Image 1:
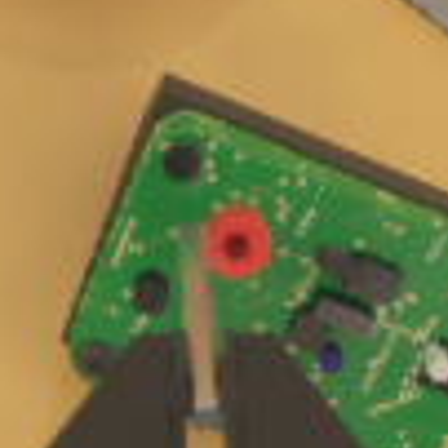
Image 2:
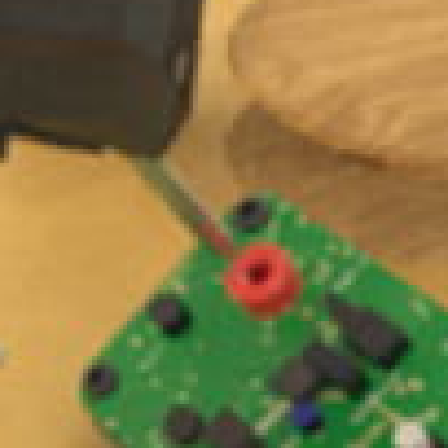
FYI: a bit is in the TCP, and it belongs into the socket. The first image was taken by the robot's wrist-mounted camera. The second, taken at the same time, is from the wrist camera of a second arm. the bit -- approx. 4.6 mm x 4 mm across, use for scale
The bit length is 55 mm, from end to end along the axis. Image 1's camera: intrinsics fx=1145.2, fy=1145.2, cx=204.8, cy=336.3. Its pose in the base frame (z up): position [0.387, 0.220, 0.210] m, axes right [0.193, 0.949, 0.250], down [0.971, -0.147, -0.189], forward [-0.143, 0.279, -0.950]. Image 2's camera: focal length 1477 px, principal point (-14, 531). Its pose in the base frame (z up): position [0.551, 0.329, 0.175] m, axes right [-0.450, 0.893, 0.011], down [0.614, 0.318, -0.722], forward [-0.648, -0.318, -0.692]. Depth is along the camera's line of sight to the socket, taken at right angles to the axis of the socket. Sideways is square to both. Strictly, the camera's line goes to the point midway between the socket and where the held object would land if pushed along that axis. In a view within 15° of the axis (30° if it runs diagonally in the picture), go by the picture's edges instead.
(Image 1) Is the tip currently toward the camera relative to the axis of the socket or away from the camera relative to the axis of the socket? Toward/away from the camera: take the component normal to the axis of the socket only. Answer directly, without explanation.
toward
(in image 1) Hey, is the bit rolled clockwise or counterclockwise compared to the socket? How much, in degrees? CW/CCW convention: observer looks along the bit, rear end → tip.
Hard to tell from this view: probably between 23 deg clockwise and 15 deg counterclockwise. A closer look or another angle would help.
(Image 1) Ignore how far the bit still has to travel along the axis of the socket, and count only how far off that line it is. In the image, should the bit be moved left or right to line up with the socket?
Right
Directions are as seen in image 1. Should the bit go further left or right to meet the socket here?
right
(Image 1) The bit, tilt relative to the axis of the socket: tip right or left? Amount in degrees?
1 deg left
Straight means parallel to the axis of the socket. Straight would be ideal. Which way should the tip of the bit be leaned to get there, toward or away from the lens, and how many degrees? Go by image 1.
Away from the lens, 5°
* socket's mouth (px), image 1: (237, 248)
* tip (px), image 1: (192, 231)
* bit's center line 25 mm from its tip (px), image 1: (198, 302)
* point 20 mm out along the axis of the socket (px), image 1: (242, 294)
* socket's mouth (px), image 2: (256, 271)
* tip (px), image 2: (224, 248)
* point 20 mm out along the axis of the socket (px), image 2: (210, 207)
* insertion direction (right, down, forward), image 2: [0.50, 0.35, 0.80]
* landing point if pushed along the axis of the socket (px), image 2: (225, 249)
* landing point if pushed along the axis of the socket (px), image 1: (192, 231)
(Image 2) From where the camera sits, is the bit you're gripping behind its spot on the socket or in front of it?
Behind
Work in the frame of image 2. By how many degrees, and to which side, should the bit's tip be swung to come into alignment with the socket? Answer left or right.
3 degrees, left
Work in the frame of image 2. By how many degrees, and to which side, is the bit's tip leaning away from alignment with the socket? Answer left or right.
3 degrees, right
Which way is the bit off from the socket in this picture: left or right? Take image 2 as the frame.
left
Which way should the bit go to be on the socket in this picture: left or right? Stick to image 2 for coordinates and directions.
right
